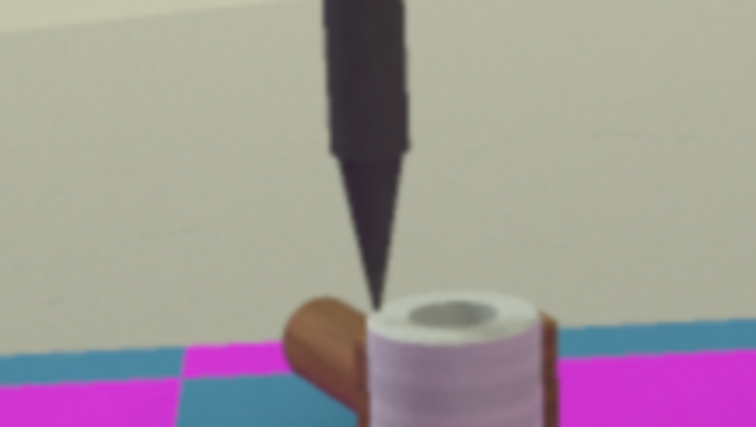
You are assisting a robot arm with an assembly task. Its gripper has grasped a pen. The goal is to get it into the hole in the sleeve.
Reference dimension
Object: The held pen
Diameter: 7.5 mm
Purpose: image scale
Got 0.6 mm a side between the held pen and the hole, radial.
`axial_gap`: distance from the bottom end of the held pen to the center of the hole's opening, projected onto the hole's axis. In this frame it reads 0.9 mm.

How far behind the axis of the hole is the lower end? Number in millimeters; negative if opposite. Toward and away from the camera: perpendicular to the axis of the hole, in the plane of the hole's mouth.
-1.0
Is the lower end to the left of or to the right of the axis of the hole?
Left
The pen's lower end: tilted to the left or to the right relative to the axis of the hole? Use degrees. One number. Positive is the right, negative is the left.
0
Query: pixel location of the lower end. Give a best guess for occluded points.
[377, 311]
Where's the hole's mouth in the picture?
[453, 314]
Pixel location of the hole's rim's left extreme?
[407, 316]
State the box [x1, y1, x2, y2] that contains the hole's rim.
[407, 301, 499, 328]
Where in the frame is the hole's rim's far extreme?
[452, 301]
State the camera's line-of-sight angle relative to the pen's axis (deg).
74°
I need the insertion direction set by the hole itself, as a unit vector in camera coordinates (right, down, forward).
[0.04, 0.92, 0.38]
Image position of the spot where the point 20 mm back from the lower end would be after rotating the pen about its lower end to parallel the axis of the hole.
[367, 100]
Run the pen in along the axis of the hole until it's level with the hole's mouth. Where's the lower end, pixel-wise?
[377, 320]
